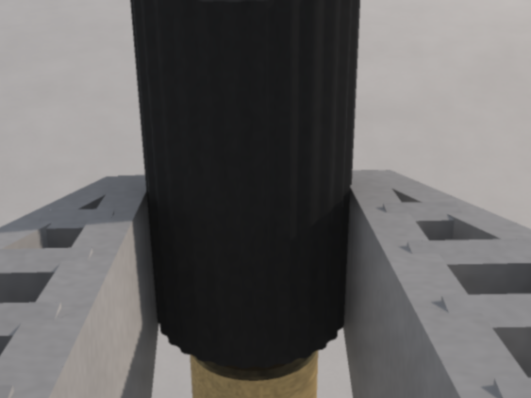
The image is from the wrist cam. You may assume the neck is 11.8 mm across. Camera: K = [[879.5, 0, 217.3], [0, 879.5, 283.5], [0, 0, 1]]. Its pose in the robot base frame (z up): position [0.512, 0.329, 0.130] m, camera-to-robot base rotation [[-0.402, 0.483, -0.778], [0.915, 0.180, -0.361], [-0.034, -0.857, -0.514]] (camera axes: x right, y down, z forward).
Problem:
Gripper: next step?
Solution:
It's lined up and straight, so guide it straight on.
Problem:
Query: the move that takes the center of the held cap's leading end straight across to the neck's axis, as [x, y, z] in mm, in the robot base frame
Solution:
[-0.1, 0.2, 0.0]
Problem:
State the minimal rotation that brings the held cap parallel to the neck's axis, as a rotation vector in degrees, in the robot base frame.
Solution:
[0, 0, 0]
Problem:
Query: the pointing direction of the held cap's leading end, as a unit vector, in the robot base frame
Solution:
[0.00, 0.00, -1.00]
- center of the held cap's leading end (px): (250,312)
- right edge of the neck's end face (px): (318,338)
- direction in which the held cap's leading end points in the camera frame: [0.04, 0.86, 0.52]
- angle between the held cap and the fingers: 88 degrees
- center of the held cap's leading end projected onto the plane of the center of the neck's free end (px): (251,339)
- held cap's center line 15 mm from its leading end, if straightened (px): (248,155)
